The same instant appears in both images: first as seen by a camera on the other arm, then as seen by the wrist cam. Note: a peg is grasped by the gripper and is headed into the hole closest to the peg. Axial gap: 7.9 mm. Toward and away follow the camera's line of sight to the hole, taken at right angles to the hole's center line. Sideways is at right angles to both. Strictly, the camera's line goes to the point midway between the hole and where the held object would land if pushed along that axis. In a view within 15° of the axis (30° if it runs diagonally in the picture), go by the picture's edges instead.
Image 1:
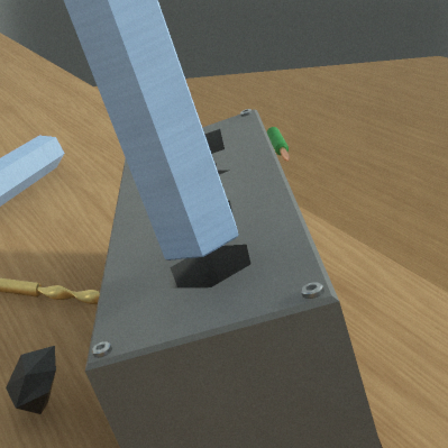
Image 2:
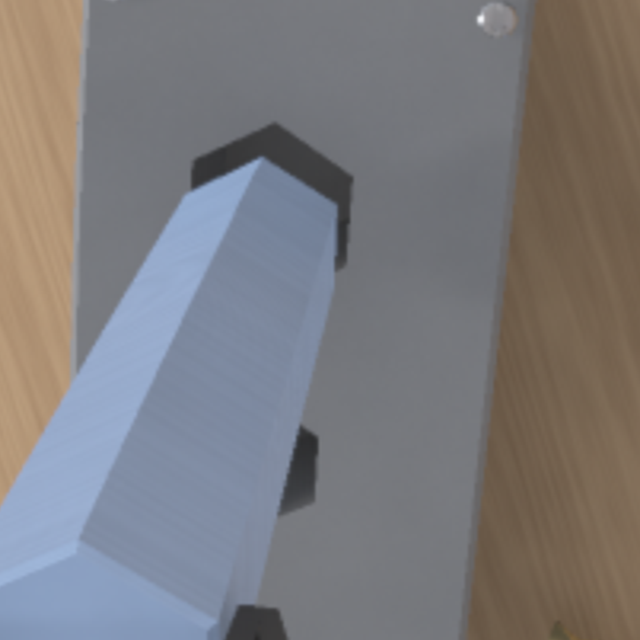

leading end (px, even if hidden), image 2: [260, 240]
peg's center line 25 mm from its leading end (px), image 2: [236, 298]
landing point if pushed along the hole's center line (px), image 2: [267, 226]
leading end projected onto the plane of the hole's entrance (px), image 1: [208, 263]
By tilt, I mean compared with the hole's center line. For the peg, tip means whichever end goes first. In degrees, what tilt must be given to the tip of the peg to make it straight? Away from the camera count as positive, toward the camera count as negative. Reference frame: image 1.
+3°
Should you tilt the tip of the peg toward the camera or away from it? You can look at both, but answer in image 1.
away
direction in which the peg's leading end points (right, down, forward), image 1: [0.38, 0.86, 0.33]
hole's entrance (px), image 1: [208, 265]
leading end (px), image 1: [201, 241]
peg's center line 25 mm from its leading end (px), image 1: [174, 170]
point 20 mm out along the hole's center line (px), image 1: [188, 210]
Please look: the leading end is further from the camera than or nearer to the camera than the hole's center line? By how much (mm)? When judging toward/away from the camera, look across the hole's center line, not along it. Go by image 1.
further, 2.1 mm
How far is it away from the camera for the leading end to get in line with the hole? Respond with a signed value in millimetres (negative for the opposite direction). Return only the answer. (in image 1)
-2.1
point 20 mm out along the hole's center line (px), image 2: [250, 249]
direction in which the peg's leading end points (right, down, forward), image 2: [-0.03, -0.29, 0.96]
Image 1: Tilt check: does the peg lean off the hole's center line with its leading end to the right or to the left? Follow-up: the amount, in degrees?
right, 1°
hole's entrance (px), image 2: [269, 213]
